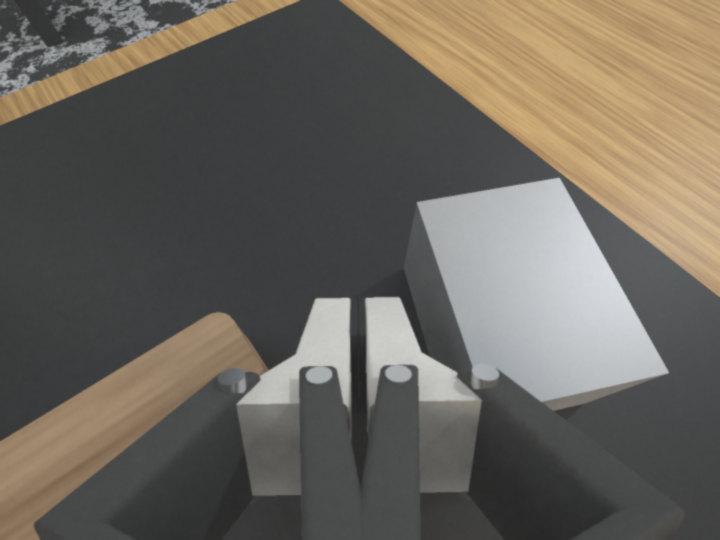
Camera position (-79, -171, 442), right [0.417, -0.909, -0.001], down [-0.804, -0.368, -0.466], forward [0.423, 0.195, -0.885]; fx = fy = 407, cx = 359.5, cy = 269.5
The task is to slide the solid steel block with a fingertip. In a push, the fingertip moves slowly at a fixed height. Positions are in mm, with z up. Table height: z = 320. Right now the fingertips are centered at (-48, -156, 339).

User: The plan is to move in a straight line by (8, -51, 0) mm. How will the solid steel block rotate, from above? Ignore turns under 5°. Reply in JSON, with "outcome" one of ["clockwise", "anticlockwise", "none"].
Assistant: {"outcome": "anticlockwise"}

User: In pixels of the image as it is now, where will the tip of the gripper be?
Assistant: (561, 389)

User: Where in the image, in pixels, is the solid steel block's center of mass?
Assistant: (505, 308)

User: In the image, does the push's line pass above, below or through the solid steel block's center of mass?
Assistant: Below it

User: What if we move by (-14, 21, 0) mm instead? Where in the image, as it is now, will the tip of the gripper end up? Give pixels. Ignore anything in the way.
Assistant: (262, 350)

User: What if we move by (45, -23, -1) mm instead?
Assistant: (490, 237)
